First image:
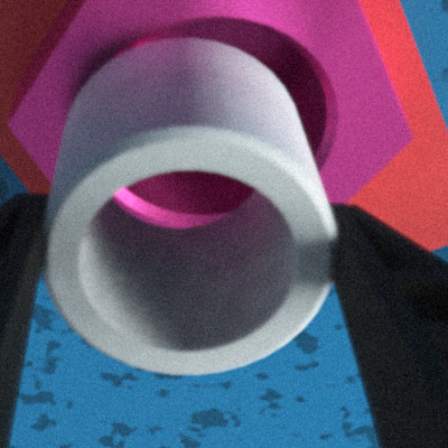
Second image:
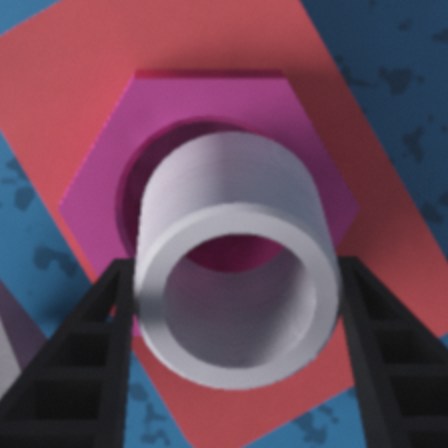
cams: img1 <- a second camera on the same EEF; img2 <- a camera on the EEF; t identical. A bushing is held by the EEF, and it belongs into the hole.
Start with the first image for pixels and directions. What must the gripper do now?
Swing the bushing's tail end 10 degrees farther from the camera, pivoting on its leading end. Move the bushing 4.5 mm right. Then slide it straight in.
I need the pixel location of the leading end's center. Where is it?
(180, 153)
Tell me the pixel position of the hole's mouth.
(208, 131)
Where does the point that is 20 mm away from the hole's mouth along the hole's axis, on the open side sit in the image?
(214, 213)
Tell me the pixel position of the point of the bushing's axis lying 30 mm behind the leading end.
(186, 259)
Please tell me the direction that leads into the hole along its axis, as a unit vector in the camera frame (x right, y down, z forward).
[0.06, -0.66, 0.75]
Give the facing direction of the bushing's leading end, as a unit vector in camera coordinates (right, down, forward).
[0.06, -0.52, 0.85]
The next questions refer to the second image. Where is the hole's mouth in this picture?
(209, 208)
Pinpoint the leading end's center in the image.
(231, 214)
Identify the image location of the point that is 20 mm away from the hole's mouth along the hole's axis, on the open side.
(210, 240)
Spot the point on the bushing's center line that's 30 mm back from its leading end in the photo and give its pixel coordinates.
(238, 297)
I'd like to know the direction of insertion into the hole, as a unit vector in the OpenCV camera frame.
[-0.02, -0.07, 1.00]
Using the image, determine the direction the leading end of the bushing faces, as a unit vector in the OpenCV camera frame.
[-0.02, -0.25, 0.97]
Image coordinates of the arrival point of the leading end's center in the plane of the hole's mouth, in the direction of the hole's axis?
(230, 206)
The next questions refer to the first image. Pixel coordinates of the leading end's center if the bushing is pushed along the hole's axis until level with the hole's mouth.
(180, 132)
